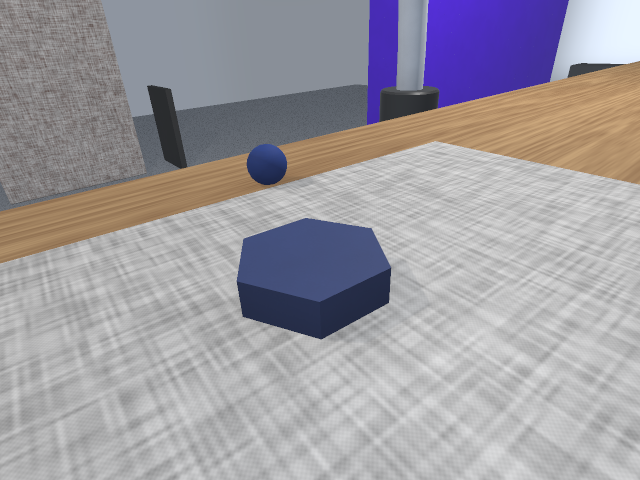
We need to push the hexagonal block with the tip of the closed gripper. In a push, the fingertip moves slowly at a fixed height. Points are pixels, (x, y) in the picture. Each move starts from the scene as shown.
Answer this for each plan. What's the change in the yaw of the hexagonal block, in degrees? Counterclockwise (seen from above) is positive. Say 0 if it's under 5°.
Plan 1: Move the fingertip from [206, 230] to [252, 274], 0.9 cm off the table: 16
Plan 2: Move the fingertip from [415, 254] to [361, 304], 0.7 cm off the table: -34
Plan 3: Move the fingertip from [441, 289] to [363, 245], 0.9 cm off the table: 22
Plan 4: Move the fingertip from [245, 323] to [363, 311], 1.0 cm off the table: 24
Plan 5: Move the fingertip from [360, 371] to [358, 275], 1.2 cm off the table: 16
